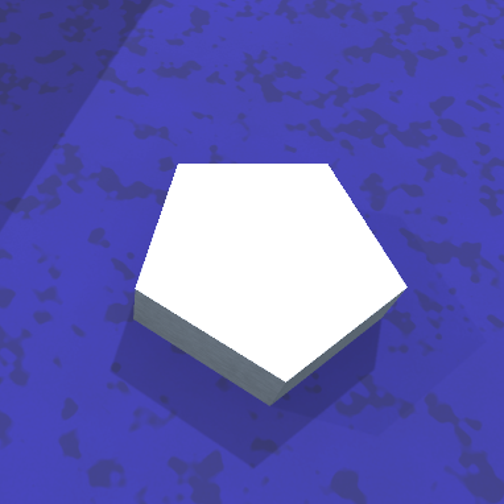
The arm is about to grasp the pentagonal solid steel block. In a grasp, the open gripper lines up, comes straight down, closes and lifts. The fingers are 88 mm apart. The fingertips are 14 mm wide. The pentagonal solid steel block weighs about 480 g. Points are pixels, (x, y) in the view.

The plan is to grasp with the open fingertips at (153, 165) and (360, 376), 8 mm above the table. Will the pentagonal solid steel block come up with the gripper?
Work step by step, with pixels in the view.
Way in: clear.
The fingers overlap it by 10 mm from their tips.
Width at the pads: 68 mm
Once gripped, the pads press on it head-on.
Weight: about 480 g
Center of mass: (259, 267), 4 mm horizontally from the middle of where it's gripped
The pads can hold that.
Answer: Yes.
